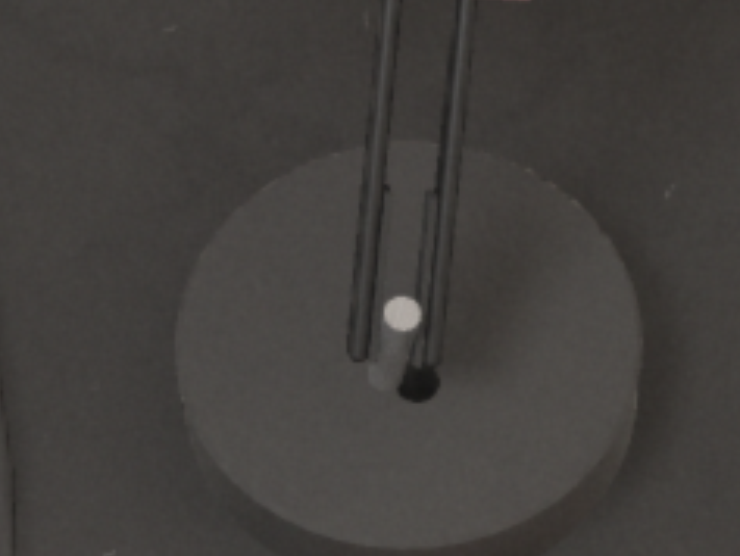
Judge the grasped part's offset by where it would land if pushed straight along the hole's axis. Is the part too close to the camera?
Yes.
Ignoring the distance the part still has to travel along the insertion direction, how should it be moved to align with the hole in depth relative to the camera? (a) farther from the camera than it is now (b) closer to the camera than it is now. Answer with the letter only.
a
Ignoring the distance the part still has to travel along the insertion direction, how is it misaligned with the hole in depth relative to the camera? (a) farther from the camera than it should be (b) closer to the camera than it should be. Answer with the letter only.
b
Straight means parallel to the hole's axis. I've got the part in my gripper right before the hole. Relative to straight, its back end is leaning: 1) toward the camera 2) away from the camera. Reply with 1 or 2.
1
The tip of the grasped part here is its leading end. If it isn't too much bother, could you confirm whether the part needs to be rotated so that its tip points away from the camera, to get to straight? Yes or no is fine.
No
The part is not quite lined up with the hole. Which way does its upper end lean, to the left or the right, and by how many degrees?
To the right, 8°
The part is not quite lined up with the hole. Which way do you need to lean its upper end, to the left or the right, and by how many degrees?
To the left, 8°
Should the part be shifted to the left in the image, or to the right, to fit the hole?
It should be shifted to the right.
